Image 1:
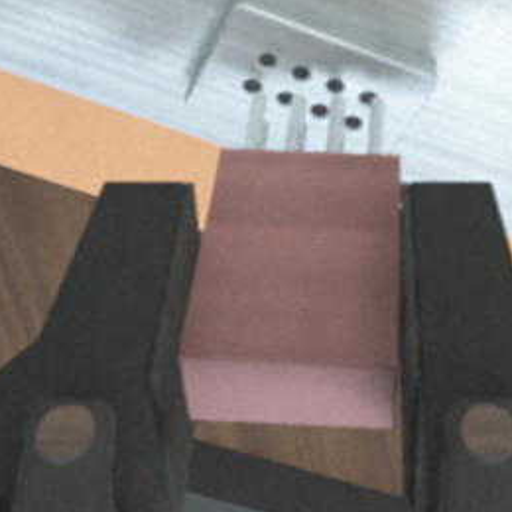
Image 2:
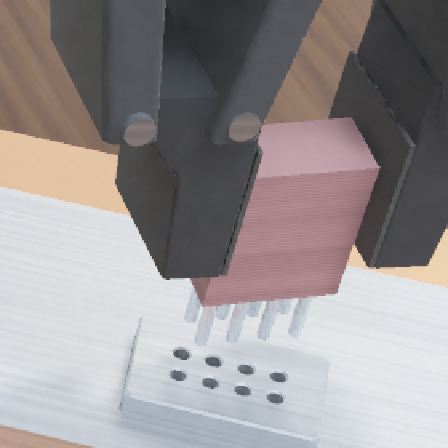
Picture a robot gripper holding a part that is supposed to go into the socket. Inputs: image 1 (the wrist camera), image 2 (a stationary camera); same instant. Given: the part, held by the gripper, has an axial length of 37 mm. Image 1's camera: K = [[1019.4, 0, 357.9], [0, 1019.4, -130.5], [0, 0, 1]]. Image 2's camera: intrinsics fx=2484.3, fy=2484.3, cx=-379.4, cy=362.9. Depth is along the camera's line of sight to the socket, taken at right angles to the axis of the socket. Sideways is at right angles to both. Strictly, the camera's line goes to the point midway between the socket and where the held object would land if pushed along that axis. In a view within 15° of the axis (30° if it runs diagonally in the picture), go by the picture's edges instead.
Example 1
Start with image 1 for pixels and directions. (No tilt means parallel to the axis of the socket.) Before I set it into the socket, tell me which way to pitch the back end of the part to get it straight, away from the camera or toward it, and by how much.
Toward the camera by 3°
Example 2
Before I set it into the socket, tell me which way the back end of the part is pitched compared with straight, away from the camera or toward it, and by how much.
Away from the camera by 3°
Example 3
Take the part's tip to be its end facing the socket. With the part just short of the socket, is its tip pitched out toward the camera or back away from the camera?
Out toward the camera
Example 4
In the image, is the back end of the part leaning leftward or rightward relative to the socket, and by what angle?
Leftward, 2°
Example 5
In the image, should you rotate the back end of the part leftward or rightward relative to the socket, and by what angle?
Rightward, 2°
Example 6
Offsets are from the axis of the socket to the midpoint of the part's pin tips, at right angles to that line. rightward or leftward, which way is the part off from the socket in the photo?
rightward
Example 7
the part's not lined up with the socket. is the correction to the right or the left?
to the left
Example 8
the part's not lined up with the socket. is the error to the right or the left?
to the right
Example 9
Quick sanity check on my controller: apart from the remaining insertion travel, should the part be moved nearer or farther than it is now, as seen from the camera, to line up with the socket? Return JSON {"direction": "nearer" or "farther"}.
{"direction": "farther"}
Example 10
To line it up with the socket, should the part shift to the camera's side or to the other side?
the other side
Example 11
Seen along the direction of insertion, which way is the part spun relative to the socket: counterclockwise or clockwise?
It's spun counterclockwise.
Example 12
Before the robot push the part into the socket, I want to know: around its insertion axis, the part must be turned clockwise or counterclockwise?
Clockwise
